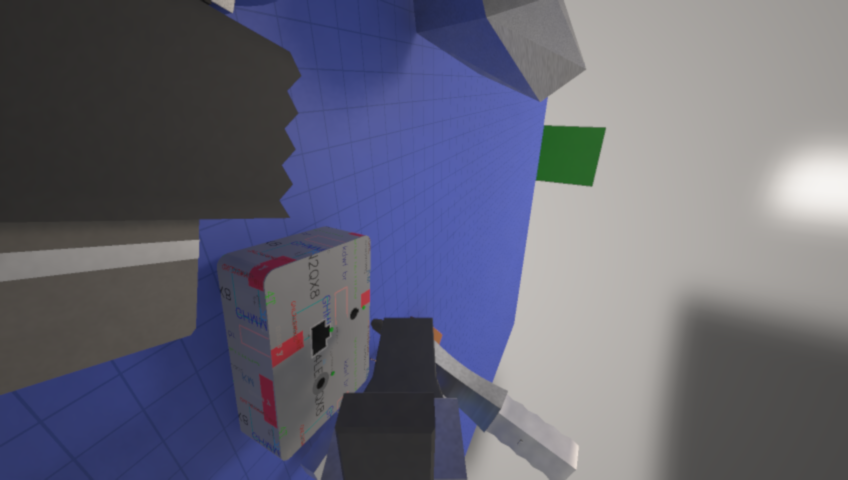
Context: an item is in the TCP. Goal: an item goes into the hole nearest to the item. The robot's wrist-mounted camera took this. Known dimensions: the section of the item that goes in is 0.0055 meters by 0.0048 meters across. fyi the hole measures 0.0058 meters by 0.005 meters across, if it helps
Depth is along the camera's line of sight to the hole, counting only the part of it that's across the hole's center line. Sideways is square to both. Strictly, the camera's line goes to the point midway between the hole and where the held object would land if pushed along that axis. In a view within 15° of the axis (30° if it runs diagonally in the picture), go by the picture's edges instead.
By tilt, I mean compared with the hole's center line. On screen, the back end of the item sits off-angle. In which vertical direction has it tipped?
Down
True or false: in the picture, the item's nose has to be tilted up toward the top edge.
False
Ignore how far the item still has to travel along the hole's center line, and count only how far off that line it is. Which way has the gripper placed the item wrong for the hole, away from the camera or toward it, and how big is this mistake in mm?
Toward the camera, 1.6 mm.
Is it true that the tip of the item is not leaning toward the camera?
No
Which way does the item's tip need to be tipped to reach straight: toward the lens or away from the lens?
Away from the lens, by 10.1°.
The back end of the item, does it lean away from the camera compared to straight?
Yes
